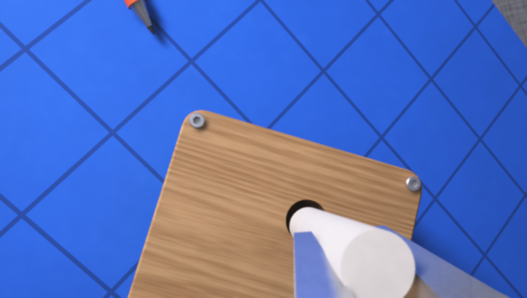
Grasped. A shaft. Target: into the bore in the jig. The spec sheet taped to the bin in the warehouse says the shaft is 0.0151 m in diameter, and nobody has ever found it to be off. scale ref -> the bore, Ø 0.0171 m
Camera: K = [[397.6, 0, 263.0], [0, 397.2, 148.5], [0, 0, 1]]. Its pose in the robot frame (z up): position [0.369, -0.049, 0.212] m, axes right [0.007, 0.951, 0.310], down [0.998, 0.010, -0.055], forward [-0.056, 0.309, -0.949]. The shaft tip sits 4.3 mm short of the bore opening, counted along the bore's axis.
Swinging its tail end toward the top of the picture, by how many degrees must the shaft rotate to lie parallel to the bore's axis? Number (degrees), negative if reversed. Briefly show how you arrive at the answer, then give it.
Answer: Tip at [308, 226]
50 mm back along its center line: [341, 246]
If it were straight, that would be at [347, 240]
The difference has a component of 6.2 px toward the bottom of the picture
At about 3.83 px/mm, that's 6.2 / 3.83 = 1.6 mm
Its tail end leans asin(1.6 / 50) = 2° that way, so its tip points toward the top of the picture
Final answer: 2

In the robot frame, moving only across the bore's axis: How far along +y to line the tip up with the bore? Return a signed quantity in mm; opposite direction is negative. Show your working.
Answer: Move right ≈ 0.1 mm, along [0.01, 0.98, 0.22]
Move toward the bottom of the picture ≈ -2.0 mm, along [1.00, -0.03, 0.06]
y: 0.1 × 0.98 + -2.0 × -0.03 = 0.2 mm
Final answer: 0.2

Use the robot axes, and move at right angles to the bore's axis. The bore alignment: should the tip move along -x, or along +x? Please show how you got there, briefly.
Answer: Move right ≈ 0.1 mm, along [0.01, 0.98, 0.22]
Move toward the bottom of the picture ≈ -2.0 mm, along [1.00, -0.03, 0.06]
x: 0.1 × 0.01 + -2.0 × 1.0 = -2.0 mm
Final answer: -x

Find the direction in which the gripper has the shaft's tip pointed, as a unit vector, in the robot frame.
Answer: [0.03, 0.25, -0.97]

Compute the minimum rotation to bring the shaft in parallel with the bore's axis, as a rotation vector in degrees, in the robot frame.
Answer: [-2, -2, -1]

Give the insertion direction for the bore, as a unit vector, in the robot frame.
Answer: [0.06, 0.21, -0.97]

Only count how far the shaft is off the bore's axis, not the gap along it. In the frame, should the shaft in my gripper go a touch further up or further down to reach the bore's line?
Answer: up

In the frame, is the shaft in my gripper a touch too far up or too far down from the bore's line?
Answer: down

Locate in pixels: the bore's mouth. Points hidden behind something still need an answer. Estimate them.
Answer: [306, 220]

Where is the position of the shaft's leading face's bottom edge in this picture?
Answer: [308, 246]

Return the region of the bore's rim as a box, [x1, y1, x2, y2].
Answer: [285, 199, 327, 242]

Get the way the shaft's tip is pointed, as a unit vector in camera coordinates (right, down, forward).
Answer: [-0.06, 0.09, 0.99]

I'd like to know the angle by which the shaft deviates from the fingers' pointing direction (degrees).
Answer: 20°

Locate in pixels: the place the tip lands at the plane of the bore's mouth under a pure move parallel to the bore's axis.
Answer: [306, 225]
